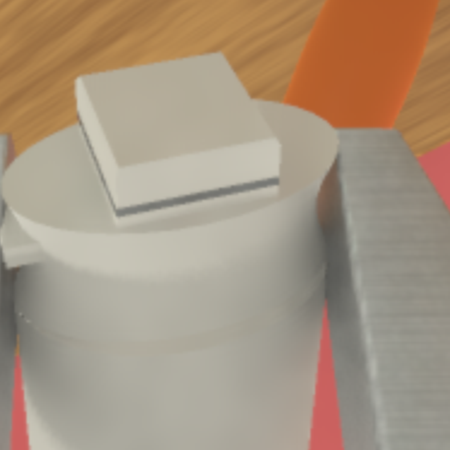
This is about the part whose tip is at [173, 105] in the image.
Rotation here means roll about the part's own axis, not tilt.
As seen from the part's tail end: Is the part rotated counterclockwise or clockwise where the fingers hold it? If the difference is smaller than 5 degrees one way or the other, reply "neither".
clockwise
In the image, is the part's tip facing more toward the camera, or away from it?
toward
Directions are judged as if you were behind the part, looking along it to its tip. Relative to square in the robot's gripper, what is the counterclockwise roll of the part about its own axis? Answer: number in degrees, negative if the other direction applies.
-16
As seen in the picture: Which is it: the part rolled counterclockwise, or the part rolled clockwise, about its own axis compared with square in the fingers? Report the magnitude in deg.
16 degrees counterclockwise
